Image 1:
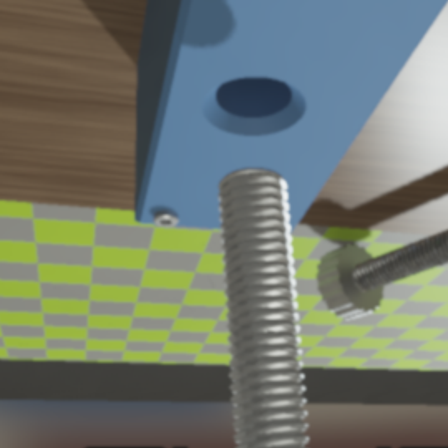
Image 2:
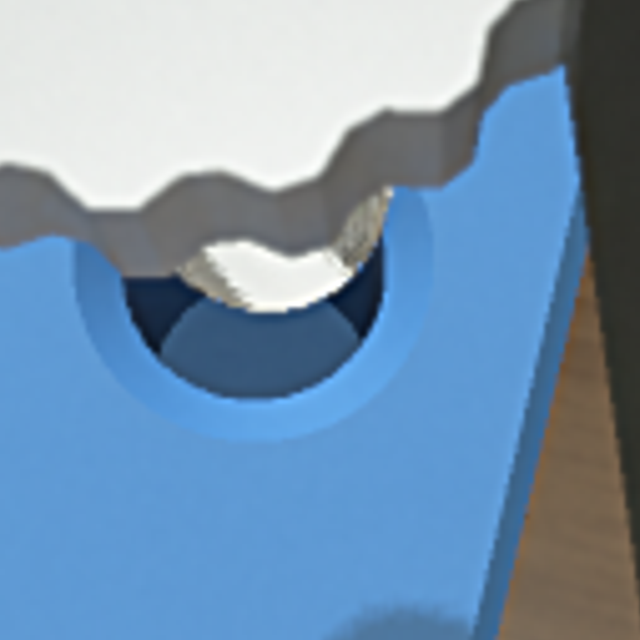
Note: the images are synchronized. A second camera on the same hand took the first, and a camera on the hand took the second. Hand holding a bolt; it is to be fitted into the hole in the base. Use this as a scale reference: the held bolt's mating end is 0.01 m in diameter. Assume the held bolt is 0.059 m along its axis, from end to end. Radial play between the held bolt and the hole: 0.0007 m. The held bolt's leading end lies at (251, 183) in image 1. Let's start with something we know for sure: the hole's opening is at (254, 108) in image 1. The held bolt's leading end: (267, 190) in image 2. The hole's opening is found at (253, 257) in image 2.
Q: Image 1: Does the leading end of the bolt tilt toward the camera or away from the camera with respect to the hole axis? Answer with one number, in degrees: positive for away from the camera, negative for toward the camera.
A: 1
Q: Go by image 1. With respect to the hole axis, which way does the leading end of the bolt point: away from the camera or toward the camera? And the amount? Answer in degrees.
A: Away, 1 deg
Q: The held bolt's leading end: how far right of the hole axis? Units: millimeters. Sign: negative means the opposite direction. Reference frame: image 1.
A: -0.8
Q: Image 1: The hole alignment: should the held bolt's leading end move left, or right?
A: Right
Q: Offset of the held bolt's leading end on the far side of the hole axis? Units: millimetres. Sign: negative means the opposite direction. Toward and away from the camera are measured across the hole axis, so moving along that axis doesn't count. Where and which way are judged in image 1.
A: 0.3
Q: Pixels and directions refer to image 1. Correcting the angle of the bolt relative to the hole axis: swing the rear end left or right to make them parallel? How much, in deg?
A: Left, 2 deg
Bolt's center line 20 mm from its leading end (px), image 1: (261, 313)
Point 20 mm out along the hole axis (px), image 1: (258, 231)
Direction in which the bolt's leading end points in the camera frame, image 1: [-0.08, -0.95, 0.31]
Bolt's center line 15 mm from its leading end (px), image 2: (246, 108)
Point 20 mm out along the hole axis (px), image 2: (245, 152)
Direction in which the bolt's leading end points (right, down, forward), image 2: [0.08, 0.35, 0.93]
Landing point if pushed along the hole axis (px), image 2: (270, 252)
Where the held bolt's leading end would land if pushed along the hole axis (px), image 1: (249, 109)
